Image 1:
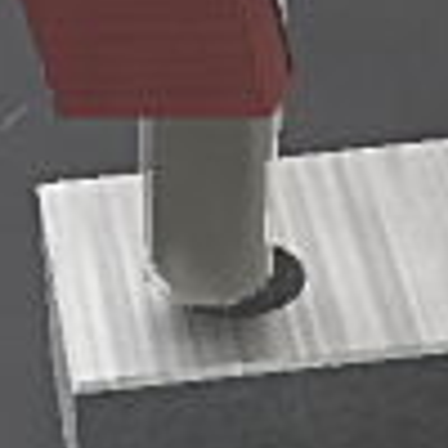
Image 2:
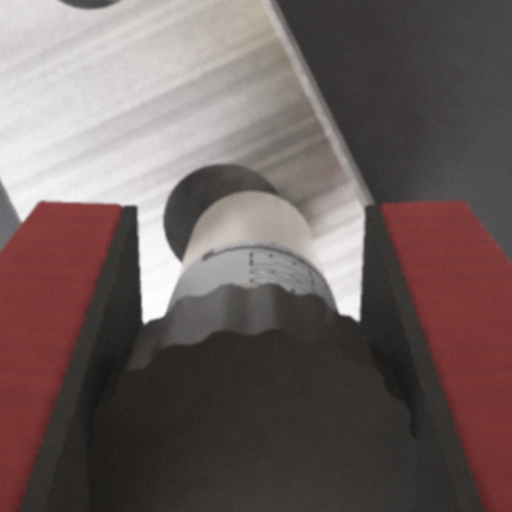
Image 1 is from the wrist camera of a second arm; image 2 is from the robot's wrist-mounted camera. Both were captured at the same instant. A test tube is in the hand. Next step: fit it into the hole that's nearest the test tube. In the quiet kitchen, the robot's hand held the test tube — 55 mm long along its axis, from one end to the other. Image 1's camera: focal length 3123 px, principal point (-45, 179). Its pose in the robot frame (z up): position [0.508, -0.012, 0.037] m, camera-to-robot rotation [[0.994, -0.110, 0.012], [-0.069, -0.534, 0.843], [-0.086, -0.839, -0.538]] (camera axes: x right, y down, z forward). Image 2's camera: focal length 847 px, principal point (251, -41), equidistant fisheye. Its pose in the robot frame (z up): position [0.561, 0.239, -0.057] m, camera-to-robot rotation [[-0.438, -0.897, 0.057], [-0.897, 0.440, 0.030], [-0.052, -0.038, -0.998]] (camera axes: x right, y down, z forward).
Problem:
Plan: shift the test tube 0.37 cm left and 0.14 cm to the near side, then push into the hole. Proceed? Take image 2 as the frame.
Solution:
Not yet. Swing the test tube's rear end 5° to the far side, pivoting on its tip. Then make that move, and push it straight in.
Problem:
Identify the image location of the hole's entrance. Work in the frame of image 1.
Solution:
(237, 278)
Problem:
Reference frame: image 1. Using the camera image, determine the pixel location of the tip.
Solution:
(206, 269)
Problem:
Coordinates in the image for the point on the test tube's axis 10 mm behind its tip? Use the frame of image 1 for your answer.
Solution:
(208, 193)
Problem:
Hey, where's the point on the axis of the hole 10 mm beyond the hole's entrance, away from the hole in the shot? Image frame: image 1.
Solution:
(233, 199)
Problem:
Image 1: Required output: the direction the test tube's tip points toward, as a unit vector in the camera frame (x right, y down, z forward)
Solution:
[0.03, 0.80, 0.60]
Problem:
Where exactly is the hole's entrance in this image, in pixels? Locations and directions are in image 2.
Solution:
(224, 223)
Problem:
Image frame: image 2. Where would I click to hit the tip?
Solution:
(251, 249)
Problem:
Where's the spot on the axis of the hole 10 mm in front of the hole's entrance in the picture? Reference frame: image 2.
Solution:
(216, 249)
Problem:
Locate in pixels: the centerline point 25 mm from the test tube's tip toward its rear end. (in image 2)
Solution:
(252, 314)
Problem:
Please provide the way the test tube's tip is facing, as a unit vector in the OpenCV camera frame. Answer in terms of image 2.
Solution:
[0.00, 0.12, 0.99]
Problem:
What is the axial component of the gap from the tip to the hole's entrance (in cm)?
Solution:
0.29
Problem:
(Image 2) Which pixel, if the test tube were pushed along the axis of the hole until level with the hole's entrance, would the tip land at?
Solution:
(253, 242)
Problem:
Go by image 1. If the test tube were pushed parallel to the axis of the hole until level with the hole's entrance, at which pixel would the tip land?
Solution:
(207, 292)
